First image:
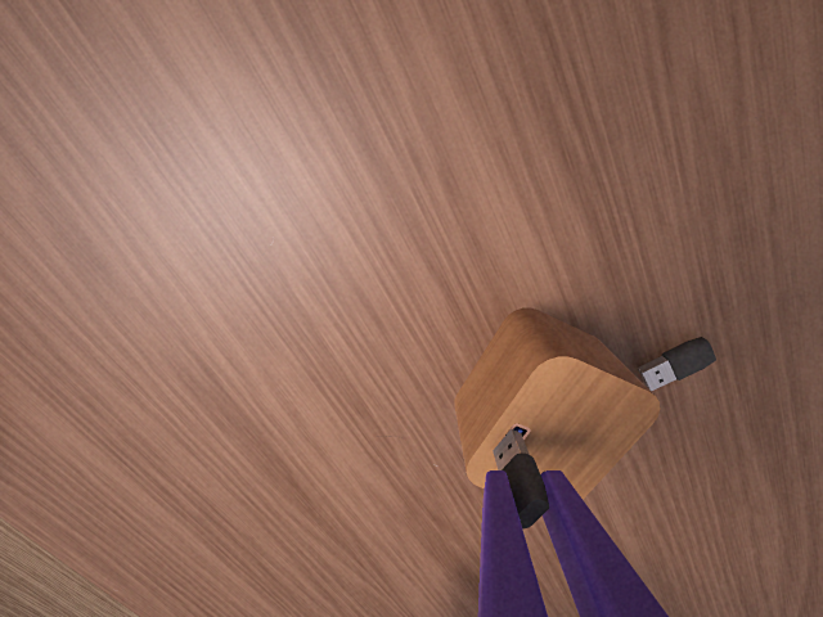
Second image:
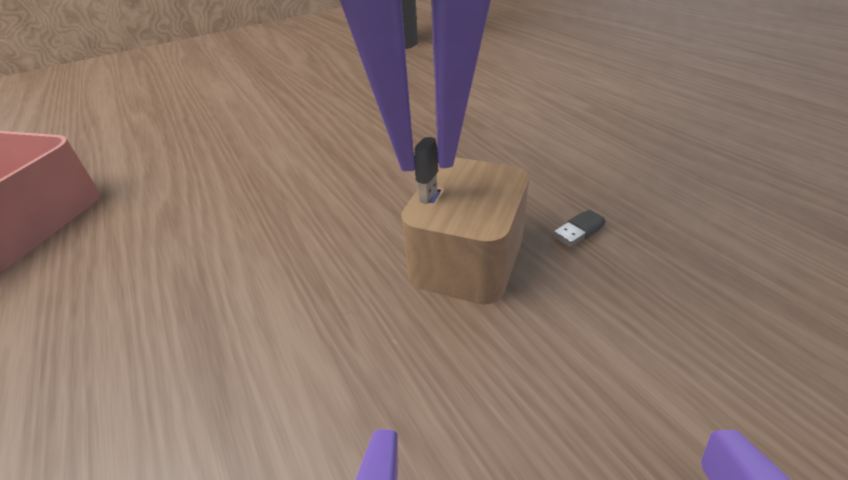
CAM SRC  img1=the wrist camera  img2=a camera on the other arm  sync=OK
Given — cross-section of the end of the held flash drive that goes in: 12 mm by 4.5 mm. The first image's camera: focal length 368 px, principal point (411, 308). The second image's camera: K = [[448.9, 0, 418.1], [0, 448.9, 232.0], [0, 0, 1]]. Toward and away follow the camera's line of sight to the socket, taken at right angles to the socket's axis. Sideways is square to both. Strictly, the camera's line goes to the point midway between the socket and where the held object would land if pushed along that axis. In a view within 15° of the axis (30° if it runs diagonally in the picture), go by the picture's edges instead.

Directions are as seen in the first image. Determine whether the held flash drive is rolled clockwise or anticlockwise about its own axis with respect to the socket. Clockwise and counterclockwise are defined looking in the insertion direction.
clockwise

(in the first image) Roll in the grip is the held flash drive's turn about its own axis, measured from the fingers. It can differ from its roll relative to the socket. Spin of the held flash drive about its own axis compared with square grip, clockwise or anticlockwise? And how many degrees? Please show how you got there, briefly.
Across its leading end, its midline runs from (497, 452) to (516, 430)
Square in the fingers, that would run from (504, 454) to (508, 429)
So it's rolled about 30° clockwise
Answer: clockwise, 30°
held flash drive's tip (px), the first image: (506, 441)
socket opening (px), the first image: (512, 440)
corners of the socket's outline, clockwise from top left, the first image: (515, 425), (527, 430), (509, 454), (497, 449)
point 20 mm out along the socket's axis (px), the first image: (528, 485)
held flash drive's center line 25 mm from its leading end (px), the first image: (526, 501)
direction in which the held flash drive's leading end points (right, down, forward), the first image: [-0.01, -0.40, 0.92]
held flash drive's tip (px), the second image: (428, 196)
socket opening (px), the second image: (432, 195)
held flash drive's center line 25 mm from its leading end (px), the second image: (425, 151)
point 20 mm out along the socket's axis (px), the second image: (430, 160)
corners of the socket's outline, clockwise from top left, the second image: (432, 188), (442, 189), (433, 203), (423, 202)
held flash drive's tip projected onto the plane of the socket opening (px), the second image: (428, 196)
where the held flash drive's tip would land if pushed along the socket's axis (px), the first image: (506, 441)

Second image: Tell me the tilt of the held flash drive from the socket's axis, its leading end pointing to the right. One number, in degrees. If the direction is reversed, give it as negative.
0
